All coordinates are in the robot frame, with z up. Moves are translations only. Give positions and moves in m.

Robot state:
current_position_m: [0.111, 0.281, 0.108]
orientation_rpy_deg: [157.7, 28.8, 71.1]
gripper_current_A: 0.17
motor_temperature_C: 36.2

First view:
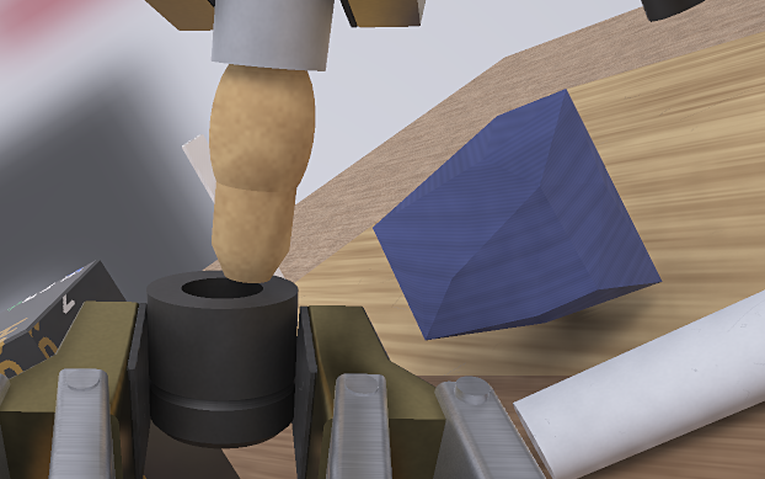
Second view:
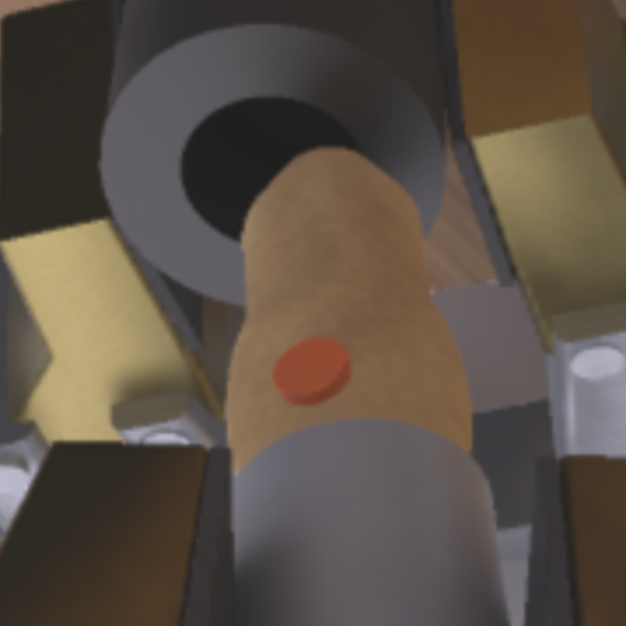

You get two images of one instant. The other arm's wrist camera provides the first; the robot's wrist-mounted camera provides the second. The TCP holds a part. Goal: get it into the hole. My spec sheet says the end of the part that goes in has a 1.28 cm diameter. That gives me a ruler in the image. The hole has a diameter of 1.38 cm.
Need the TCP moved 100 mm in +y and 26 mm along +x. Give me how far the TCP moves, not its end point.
[0.026, 0.100, 0.000]
